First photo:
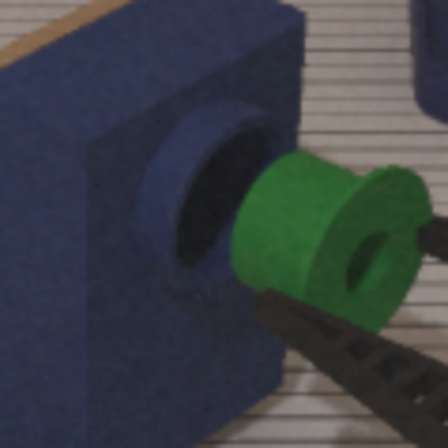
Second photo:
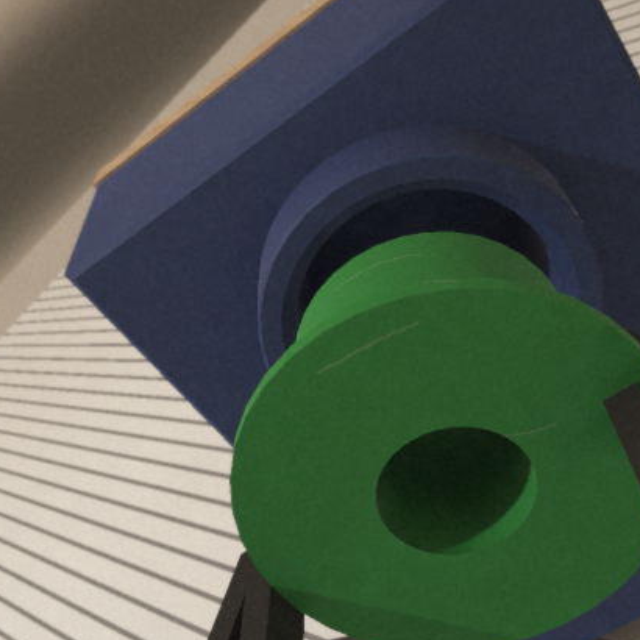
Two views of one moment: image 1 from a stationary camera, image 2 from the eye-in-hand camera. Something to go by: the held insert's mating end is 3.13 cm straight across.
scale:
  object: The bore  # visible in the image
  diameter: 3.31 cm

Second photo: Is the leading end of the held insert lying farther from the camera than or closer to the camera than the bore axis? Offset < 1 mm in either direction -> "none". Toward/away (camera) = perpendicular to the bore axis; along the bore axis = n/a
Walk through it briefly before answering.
The second photo: leading end at (432, 362), bore at (430, 323)
The first photo: leading end at (279, 219), bore at (233, 206)
Let g be the gap along the axis, d the offset away from the second photo's camera, and s the offset to the right in the second photo
s ≈ -0.9 mm
In the second photo it looks 4.3 mm out along the axis: 0.49 g + 0.87 d + 0.01 s = 4.3
In the first photo it looks 10.0 mm out along the axis: 0.85 g + 0.18 d + 0.5 s = 10.0
Solving: g = 12.8 mm, d = -2.2 mm
=> Closer
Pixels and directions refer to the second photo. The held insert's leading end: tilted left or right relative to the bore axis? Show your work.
Leading end at (432, 362)
20 mm back along its center line: (451, 466)
If it were straight, that would be at (457, 467)
The difference has a component of 5.6 px left
At about 10.37 px/mm, that's 5.6 / 10.37 = 0.5 mm
Its rear end leans asin(0.5 / 20) = 1° that way, so its leading end points right
=> Right
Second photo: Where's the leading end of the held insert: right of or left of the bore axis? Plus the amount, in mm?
0.9 mm left
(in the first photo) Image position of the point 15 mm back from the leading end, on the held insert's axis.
(334, 246)
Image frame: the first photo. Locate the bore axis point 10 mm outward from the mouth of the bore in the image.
(269, 224)
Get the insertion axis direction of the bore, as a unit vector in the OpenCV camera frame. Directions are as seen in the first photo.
[-0.74, -0.43, 0.53]
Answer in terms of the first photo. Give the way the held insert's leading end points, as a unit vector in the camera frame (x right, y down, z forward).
[-0.72, -0.42, 0.55]
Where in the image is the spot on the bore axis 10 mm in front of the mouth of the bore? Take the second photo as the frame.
(440, 364)
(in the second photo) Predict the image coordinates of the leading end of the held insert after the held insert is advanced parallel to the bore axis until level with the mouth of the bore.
(419, 308)
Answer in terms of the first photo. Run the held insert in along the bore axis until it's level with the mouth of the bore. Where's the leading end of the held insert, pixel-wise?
(234, 196)
